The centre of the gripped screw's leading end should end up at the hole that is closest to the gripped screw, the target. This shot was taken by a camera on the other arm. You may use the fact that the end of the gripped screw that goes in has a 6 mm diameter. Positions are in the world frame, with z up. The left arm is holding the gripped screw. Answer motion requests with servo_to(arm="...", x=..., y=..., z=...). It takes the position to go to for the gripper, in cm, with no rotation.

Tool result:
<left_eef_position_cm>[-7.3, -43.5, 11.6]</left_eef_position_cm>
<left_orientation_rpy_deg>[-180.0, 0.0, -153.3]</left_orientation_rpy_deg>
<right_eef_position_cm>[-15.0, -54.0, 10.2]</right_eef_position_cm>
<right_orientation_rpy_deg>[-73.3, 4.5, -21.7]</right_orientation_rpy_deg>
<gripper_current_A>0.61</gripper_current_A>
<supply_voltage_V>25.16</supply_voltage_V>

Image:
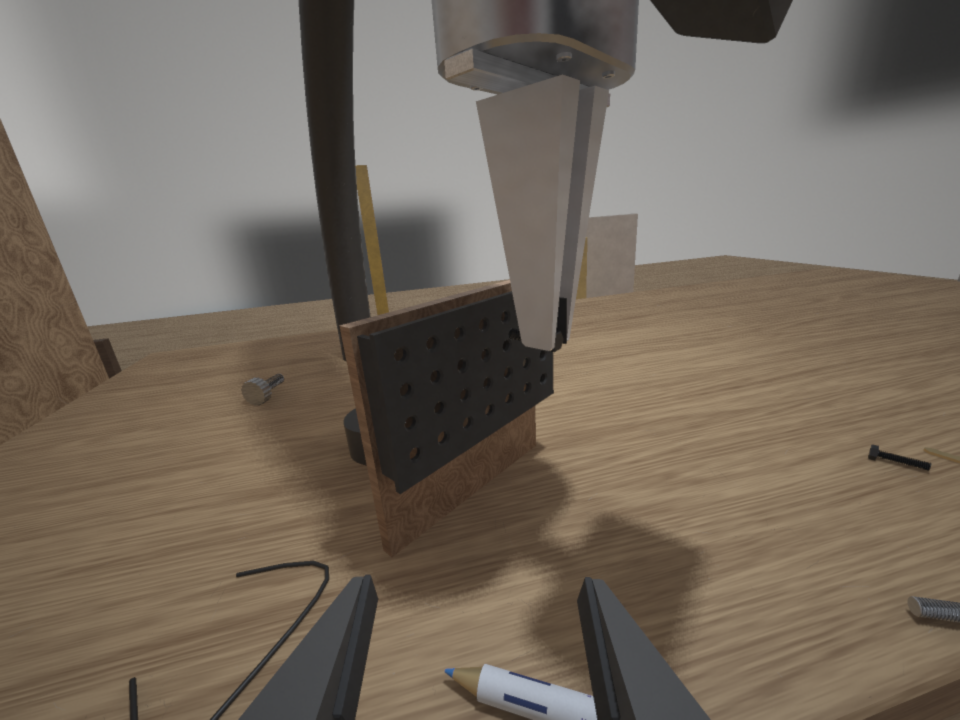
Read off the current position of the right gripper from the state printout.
[-15.0, -54.0, 10.2]
